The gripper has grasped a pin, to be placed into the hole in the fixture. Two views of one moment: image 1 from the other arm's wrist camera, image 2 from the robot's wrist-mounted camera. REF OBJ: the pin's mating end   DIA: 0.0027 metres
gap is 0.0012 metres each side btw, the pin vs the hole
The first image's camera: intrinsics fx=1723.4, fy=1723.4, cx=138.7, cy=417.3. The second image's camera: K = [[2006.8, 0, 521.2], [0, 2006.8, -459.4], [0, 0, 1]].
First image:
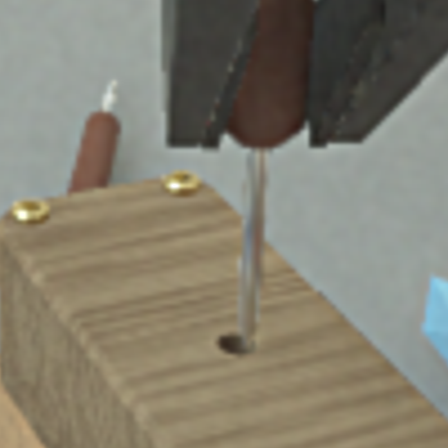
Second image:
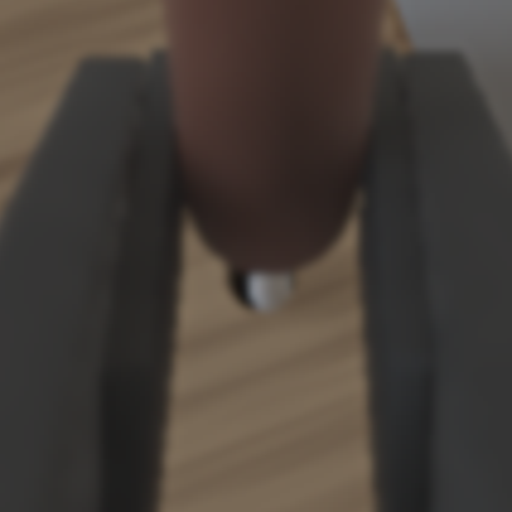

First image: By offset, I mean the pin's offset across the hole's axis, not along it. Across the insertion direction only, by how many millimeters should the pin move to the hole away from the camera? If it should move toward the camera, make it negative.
+2 mm

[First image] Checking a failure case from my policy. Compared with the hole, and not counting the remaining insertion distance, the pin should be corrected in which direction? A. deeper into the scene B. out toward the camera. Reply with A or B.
A

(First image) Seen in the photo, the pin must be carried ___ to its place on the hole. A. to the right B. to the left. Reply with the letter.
B

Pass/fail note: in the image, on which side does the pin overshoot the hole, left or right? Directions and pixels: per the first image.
Right

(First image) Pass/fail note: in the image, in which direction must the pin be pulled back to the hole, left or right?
Left
